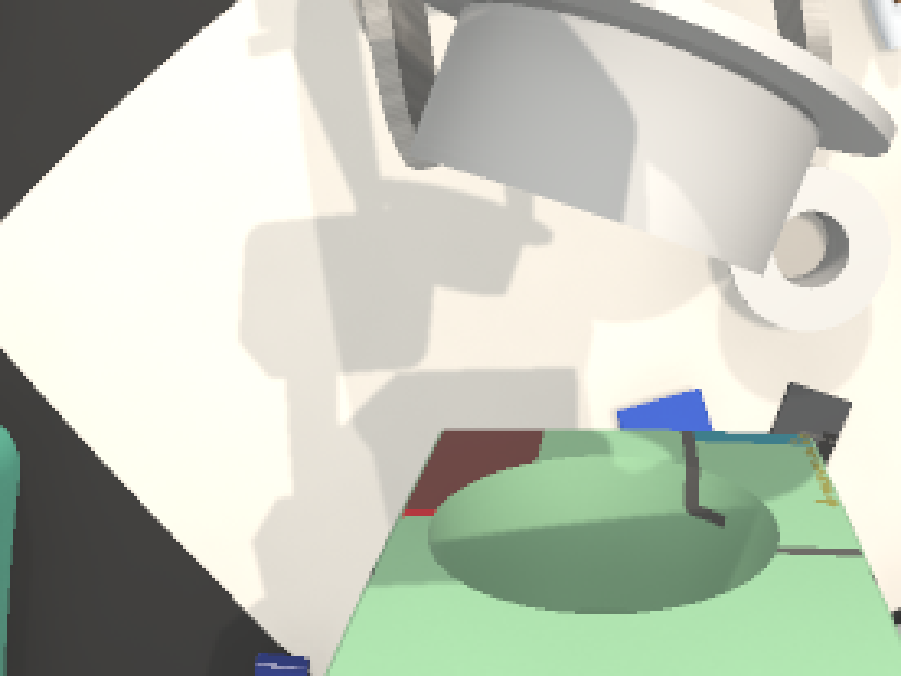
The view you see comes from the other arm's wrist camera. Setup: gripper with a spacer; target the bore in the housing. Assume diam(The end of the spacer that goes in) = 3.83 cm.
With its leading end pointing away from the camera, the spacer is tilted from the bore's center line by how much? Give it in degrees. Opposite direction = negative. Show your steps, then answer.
If it were straight, the spacer would be seen about 83° from end-on
It's seen about 89° from end-on
Its back end leans 89 - 83 = 6° away from the camera, so its leading end points towards the camera
Final answer: -6

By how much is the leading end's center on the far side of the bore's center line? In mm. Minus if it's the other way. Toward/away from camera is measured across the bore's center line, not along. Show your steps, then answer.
Leading end at (587, 209), bore at (603, 522)
Gap along the axis ≈ 34.4 mm
Pushed straight in, it lands at (587, 507)
Its miss has a component of 15.1 px away from the camera
Scale that way ≈ 3.77 px/mm
Offset = 15.1 / 3.77 = 4.0 mm
Final answer: +4.0

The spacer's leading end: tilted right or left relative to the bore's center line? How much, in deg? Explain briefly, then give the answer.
Leading end at (587, 209)
10 mm back along its center line: (621, 121)
If it were straight, that would be at (588, 115)
The difference has a component of 33.5 px right
At about 10.0 px/mm, that's 33.5 / 10.0 = 3.4 mm
Its back end leans asin(3.4 / 10) = 20° that way, so its leading end points left
Final answer: Left, 20 degrees

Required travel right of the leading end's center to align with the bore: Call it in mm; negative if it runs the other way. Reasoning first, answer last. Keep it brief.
Leading end at (587, 209), bore at (603, 522)
Gap along the axis ≈ 34.4 mm
Pushed straight in, it lands at (587, 507)
Its miss has a component of 16.5 px left
Scale that way ≈ 8.75 px/mm
Offset = 16.5 / 8.75 = 1.9 mm
Final answer: +1.9

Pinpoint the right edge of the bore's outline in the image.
(777, 523)

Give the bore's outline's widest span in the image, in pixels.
352 px

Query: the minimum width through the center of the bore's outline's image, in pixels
157 px

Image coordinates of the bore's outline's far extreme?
(602, 456)
